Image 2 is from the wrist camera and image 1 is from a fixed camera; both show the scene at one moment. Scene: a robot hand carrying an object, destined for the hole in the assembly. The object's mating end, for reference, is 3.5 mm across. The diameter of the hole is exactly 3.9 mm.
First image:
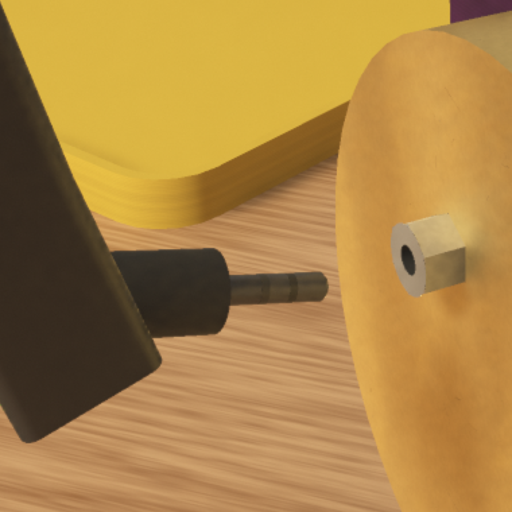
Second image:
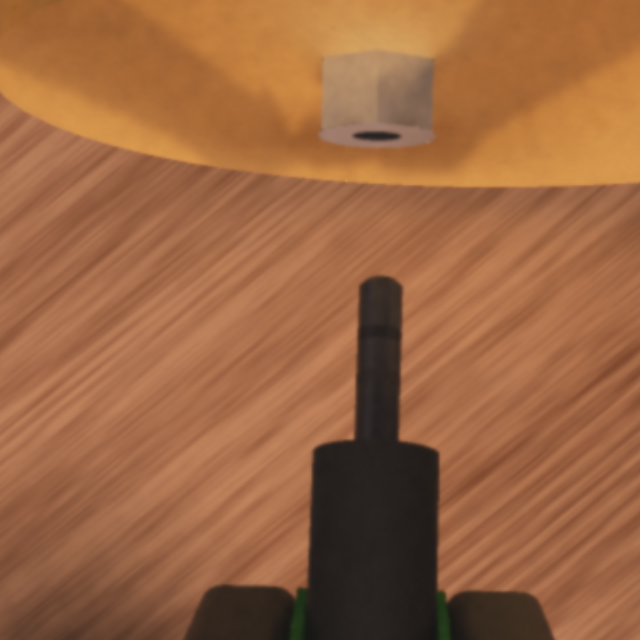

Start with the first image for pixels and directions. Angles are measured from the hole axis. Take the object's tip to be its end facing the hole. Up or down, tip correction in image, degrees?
Up 12°
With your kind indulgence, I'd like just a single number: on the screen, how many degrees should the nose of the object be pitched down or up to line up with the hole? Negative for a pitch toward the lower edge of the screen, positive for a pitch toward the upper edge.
+12°
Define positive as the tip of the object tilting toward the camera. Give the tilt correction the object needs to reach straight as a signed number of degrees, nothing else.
7
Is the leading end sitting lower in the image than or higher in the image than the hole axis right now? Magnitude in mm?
0 mm
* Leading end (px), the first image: [323, 286]
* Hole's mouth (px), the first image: [408, 260]
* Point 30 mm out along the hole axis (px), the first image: [171, 327]
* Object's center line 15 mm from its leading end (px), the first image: [204, 291]
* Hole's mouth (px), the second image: [376, 135]
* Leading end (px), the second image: [381, 280]
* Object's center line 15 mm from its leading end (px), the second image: [375, 466]
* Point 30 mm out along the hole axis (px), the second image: [368, 514]
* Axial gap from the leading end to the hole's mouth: 11 mm
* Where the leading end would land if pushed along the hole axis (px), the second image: [384, 135]
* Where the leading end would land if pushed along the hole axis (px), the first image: [410, 261]
